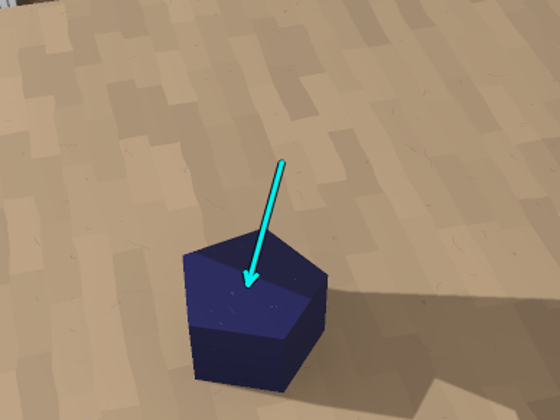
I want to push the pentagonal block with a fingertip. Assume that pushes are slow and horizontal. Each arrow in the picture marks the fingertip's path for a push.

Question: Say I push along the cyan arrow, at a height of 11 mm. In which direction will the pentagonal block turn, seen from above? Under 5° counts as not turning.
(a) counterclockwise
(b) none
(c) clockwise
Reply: b
